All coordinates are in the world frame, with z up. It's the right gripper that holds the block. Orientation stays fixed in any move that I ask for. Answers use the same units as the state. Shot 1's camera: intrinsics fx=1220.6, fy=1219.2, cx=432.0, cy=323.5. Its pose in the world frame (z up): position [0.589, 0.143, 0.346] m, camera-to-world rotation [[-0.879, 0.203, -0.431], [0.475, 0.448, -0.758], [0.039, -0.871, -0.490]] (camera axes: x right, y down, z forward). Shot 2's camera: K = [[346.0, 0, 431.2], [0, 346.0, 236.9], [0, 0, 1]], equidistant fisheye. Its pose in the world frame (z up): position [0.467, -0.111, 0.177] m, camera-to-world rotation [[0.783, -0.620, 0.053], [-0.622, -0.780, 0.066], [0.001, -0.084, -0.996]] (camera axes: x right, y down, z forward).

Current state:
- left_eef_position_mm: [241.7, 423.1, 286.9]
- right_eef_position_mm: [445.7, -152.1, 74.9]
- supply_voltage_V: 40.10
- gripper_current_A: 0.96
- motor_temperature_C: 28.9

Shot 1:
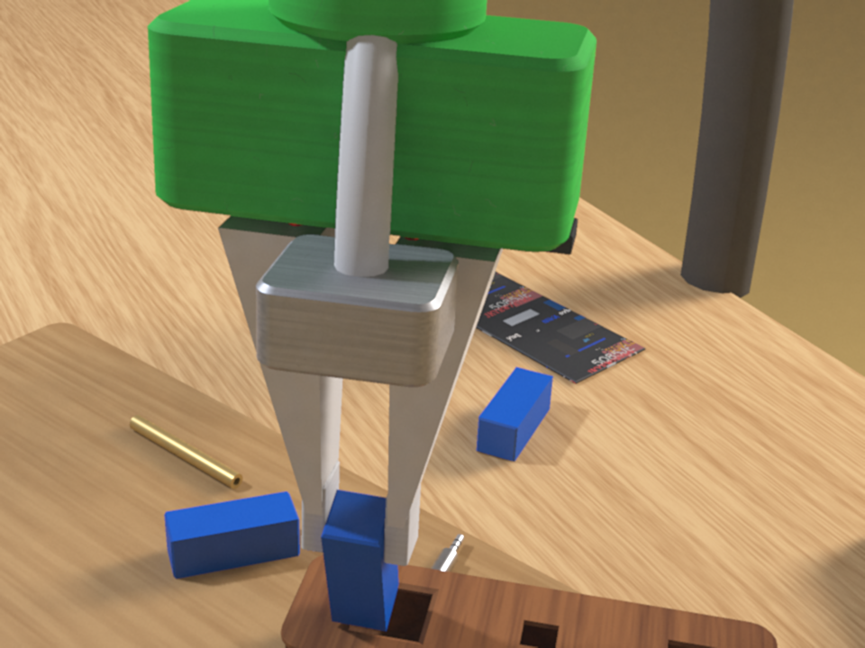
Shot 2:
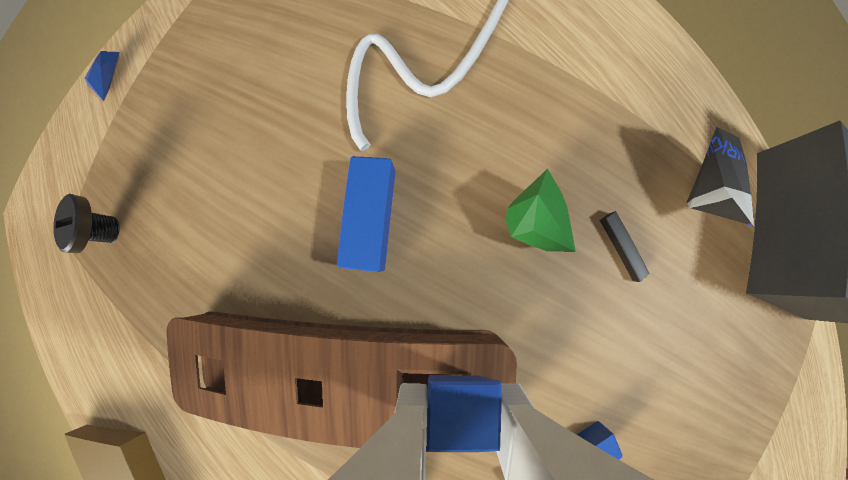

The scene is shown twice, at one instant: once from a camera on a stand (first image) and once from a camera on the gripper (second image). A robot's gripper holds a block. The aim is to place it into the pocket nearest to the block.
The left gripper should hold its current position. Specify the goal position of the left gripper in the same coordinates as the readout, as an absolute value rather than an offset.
[241.7, 423.1, 286.9]
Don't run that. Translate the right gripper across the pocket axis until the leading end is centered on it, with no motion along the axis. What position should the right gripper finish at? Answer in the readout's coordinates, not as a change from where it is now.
[436.5, -149.3, 74.9]
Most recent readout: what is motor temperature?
28.9 C
